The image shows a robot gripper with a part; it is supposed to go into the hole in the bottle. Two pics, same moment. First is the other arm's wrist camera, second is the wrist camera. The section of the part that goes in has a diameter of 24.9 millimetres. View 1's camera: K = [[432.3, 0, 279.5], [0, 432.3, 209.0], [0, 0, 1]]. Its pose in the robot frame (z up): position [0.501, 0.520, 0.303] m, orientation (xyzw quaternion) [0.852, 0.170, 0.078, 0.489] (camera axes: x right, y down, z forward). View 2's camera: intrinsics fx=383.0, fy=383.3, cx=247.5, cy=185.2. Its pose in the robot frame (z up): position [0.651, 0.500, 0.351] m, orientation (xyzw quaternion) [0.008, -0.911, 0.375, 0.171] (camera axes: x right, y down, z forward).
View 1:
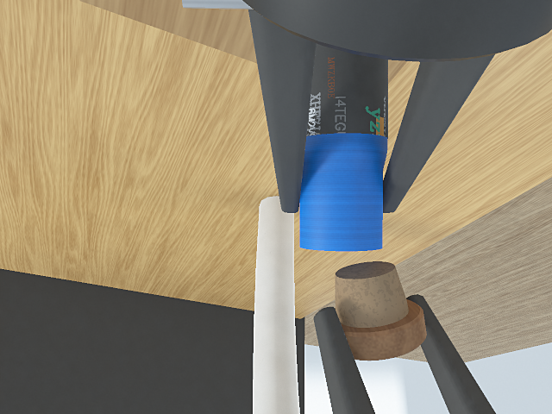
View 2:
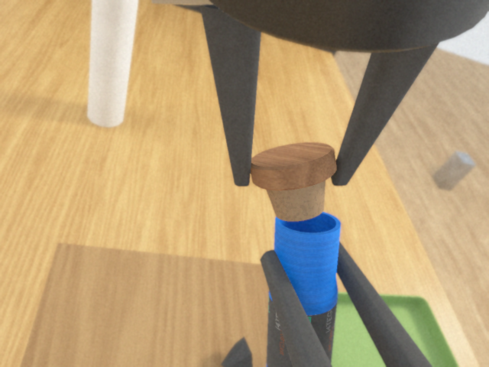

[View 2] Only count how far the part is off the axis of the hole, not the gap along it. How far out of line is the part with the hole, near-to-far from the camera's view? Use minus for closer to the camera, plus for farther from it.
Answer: -8 mm
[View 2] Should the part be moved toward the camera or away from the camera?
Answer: away from the camera
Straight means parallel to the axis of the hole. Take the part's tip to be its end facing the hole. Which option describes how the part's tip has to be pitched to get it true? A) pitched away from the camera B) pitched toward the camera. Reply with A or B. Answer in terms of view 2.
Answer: B
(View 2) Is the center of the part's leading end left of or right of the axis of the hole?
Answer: left
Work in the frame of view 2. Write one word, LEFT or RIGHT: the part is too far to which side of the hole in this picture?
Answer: LEFT
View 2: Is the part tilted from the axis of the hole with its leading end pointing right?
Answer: yes
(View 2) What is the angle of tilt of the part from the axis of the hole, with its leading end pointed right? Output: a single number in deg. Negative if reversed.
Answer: 11
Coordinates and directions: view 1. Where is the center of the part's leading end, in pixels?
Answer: (364, 269)
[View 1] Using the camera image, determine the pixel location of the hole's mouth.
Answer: (340, 246)
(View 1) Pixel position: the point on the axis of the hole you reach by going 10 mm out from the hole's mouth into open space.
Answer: (340, 274)
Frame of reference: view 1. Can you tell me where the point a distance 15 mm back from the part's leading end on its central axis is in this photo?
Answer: (371, 310)
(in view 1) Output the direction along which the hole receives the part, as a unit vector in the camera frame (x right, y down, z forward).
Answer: [0.00, -1.00, -0.01]
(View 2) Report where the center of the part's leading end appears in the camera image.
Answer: (299, 210)
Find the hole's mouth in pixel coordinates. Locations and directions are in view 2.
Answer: (307, 220)
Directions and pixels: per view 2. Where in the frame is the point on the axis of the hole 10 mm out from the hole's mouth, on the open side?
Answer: (308, 199)
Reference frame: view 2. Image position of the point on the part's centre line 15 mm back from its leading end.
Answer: (294, 177)
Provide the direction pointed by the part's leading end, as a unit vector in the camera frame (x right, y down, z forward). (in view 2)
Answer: [0.19, 0.93, 0.32]
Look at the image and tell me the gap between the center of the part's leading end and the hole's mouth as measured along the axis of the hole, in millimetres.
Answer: 8
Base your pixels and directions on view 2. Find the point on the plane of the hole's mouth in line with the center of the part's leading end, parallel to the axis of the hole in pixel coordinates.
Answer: (298, 227)
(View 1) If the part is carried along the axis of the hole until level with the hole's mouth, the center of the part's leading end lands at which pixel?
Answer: (364, 247)
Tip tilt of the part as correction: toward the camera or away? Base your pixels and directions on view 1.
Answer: As correction, the tip should be tilted 7° away from the camera.
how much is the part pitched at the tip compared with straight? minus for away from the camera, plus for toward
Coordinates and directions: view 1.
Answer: +7°
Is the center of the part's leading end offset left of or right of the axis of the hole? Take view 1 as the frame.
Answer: right
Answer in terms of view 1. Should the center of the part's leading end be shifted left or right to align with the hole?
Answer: left
